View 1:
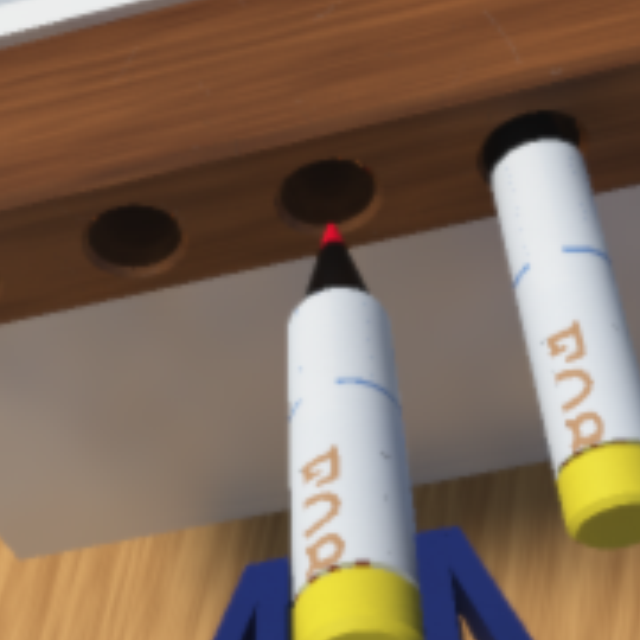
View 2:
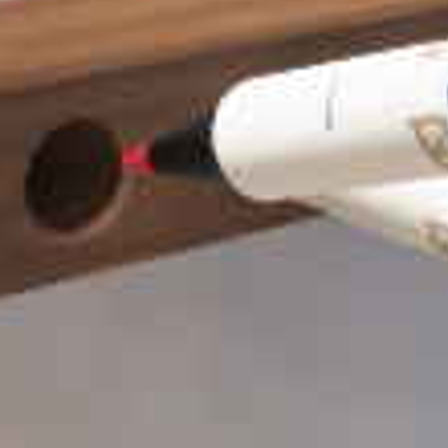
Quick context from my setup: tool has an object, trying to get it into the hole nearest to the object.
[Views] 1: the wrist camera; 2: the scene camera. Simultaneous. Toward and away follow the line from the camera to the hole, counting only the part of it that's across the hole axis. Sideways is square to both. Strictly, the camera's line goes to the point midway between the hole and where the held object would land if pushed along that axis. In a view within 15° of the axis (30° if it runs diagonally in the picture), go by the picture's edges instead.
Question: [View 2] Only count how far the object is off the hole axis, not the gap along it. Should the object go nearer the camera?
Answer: No

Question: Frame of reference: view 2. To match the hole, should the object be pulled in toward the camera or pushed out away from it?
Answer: Pushed out

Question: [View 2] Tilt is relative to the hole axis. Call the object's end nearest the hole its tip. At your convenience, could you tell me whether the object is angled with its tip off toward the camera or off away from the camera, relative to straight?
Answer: Away

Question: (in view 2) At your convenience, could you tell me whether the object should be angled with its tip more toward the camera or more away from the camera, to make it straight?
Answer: Toward

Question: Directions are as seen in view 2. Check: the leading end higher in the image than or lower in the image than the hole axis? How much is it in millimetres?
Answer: higher, 4 mm

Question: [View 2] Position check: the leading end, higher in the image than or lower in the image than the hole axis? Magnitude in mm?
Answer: higher, 4 mm

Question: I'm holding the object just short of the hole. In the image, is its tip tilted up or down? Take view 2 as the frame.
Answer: Down

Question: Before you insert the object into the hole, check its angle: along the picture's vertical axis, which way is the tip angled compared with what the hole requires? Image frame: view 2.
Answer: Down
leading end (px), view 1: (331, 228)
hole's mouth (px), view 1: (329, 198)
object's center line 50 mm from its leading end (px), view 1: (347, 439)
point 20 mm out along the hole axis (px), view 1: (343, 302)
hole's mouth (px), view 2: (80, 178)
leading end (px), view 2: (127, 162)
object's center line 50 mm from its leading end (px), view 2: (395, 117)
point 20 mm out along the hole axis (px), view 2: (176, 220)
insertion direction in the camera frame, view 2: [-0.63, -0.19, 0.75]
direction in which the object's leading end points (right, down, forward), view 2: [-0.60, 0.15, 0.78]
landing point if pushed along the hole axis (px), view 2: (81, 143)
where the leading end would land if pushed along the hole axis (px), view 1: (325, 178)

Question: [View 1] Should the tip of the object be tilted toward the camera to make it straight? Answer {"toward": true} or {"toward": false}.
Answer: {"toward": true}

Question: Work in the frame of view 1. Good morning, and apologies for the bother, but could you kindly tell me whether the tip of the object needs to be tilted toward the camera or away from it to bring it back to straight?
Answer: Toward
